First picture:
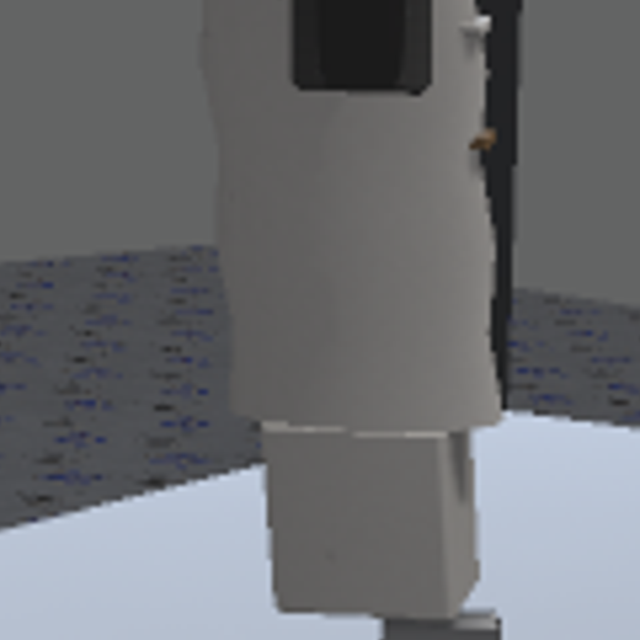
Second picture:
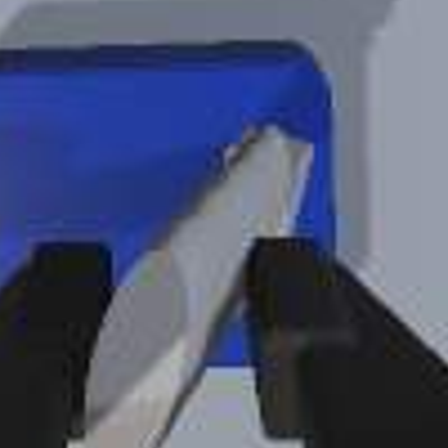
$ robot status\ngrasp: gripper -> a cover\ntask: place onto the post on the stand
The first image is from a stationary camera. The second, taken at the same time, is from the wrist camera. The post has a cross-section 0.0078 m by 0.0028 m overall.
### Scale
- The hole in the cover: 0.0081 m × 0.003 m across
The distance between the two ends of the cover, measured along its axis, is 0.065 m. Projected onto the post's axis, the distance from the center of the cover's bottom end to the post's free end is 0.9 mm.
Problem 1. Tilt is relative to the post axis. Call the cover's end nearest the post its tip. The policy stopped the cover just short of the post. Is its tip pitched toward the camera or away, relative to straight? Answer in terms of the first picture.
Its tip is pitched away from the camera.

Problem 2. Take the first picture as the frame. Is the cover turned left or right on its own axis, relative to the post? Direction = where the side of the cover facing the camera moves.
left

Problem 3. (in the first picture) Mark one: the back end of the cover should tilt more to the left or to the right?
right

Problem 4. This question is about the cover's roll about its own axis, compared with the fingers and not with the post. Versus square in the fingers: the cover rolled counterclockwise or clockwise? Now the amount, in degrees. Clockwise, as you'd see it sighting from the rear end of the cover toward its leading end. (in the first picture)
16° clockwise

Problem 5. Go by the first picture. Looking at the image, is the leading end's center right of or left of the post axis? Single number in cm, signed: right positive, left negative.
-0.4

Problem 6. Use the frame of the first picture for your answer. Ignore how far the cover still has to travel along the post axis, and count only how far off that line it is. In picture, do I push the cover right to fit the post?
Yes
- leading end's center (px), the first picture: (378, 596)
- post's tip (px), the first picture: (441, 612)
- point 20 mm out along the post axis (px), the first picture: (451, 315)
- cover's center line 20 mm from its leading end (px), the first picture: (359, 311)
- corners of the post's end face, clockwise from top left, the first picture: (388, 608), (494, 610), (495, 617), (387, 615)
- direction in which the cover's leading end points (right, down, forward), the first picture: [-0.03, 0.93, 0.38]
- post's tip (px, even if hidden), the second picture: (265, 227)
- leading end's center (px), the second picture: (267, 190)
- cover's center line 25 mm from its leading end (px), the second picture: (229, 241)
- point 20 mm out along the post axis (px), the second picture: (279, 288)
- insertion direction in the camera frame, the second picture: [0.12, -0.14, 0.98]
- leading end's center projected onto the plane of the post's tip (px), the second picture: (266, 188)
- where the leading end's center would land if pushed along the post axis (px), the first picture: (378, 610)

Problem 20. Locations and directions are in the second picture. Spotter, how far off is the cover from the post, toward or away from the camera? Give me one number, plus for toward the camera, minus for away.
+4 mm

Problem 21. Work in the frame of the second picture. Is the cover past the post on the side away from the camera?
No

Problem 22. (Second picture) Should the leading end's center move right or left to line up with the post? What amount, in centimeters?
0.1 cm left

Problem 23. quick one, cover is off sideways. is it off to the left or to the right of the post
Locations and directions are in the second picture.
to the right

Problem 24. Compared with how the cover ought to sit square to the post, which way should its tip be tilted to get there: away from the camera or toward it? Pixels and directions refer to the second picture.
Toward it

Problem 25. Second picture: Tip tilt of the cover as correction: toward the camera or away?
As correction, the tip should be tilted 7° toward the camera.
